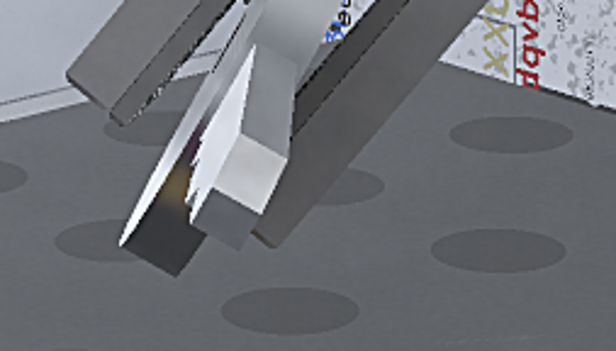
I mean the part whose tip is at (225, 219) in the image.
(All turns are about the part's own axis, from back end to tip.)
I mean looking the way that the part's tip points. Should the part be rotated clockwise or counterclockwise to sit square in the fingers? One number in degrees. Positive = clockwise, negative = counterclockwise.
-10
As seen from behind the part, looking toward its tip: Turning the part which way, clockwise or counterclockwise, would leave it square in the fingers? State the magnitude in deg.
Counterclockwise, 10°
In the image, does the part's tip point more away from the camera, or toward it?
Toward
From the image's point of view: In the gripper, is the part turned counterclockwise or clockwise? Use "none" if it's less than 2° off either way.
Counterclockwise
